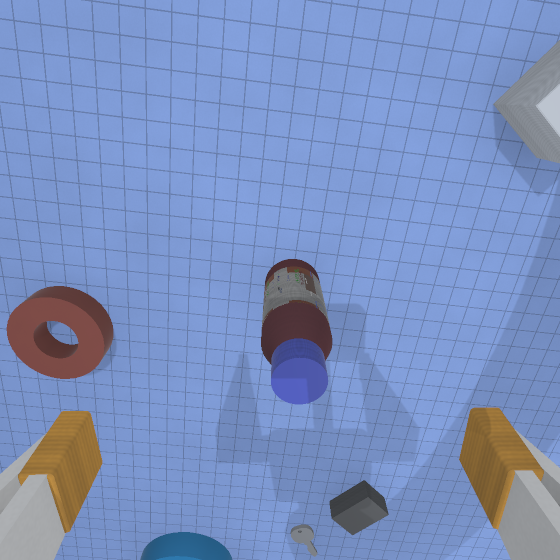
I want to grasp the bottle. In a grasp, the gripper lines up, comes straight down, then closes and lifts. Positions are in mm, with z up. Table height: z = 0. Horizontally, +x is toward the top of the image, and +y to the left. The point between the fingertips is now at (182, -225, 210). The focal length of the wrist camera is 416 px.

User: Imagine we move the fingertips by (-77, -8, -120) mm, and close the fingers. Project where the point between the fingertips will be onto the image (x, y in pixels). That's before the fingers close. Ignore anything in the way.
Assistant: (294, 380)

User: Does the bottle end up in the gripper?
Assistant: No
